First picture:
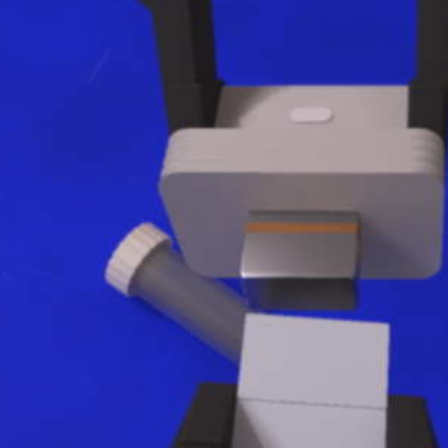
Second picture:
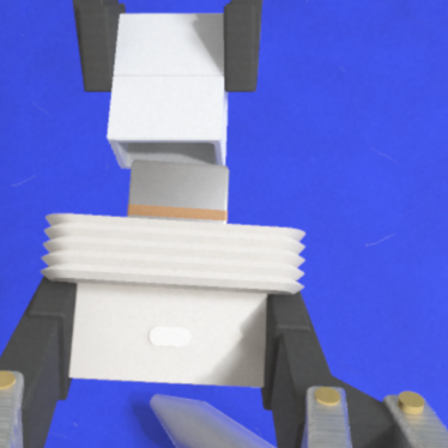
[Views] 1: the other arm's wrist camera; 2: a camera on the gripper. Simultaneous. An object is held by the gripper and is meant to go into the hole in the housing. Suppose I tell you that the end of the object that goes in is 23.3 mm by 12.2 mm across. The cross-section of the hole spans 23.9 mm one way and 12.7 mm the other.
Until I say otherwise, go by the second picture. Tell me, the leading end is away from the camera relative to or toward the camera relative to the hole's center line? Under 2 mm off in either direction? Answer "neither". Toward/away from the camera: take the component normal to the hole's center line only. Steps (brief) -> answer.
The second picture: leading end at (180, 169), hole at (168, 155)
The first picture: leading end at (299, 294), hole at (316, 336)
Let g be the gap along the axis, d the offset away from the second picture's camera, and s the offset to the right in the second picture
s ≈ 3.3 mm
In the second picture it looks 3.3 mm out along the axis: 0.89 g + 0.45 d = 3.3
In the first picture it looks 8.2 mm out along the axis: 0.91 g - 0.42 d - 0.06 s = 8.2
Solving: g = 6.6 mm, d = -5.7 mm
Final answer: Toward

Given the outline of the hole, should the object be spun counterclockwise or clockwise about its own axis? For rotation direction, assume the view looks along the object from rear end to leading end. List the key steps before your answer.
Across its leading end, its midline runs from (135, 166) to (225, 173)
Matched to the hole, that would run from (135, 168) to (225, 171)
So it's rolled about 8° clockwise
Final answer: Counterclockwise

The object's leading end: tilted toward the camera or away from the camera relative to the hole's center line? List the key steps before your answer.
Leading end at (180, 169)
50 mm back along its center line: (167, 377)
If it were straight, that would be at (167, 374)
The difference has a component of 4.5 px away from the camera
At about 0.68 px/mm, that's 4.5 / 0.68 = 6.6 mm
Its rear end leans asin(6.6 / 50) = 8° that way, so its leading end points toward the camera
Final answer: Toward
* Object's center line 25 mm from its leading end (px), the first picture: (309, 201)
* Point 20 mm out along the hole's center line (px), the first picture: (322, 252)
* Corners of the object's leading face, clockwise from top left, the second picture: (133, 159), (227, 165), (223, 179), (136, 173)
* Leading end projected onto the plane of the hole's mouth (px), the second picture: (181, 145)
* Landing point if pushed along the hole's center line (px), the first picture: (297, 323)

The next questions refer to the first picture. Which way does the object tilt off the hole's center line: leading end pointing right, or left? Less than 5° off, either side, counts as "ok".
ok

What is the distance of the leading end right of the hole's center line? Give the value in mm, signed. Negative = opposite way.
-4.2

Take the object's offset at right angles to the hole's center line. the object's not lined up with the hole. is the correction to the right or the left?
to the right
